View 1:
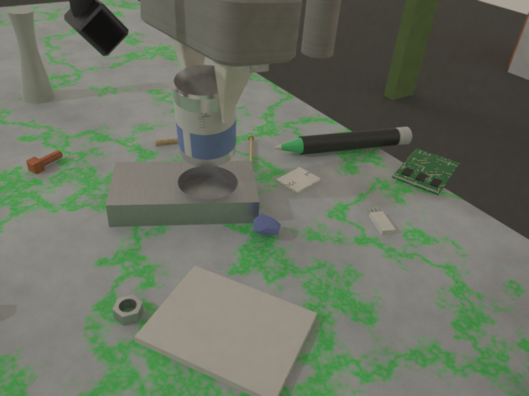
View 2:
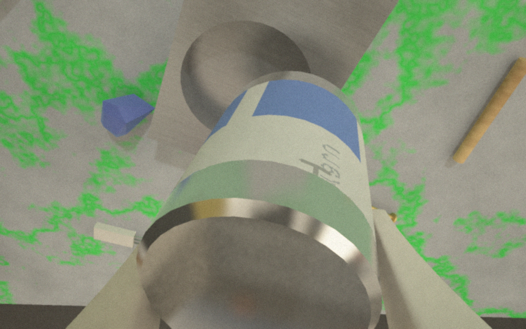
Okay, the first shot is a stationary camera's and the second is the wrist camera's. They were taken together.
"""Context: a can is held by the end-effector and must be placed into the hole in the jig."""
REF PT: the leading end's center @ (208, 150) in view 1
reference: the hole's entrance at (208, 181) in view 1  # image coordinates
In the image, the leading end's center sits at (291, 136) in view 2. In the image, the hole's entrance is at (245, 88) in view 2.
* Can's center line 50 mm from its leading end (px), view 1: (204, 99)
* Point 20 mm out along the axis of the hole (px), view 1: (208, 160)
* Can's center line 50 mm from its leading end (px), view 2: (266, 239)
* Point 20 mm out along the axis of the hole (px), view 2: (239, 116)
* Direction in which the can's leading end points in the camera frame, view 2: [0.18, -0.53, 0.83]
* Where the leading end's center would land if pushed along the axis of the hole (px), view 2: (291, 109)
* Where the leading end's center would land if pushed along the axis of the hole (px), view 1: (207, 168)
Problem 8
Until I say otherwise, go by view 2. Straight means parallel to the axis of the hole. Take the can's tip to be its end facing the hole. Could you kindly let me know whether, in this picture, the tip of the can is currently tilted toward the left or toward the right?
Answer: The tip is tilted toward the right.
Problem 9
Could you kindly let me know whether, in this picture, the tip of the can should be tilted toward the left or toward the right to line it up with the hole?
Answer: The tip should be tilted toward the left.
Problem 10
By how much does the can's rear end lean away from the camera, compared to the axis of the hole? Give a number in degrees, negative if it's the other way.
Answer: -6
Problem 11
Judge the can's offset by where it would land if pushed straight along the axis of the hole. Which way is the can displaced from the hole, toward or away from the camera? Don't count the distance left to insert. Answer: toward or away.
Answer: away
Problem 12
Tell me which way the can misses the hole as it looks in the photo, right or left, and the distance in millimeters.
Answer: Right, 18 millimeters
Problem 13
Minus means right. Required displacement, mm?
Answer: 18 mm
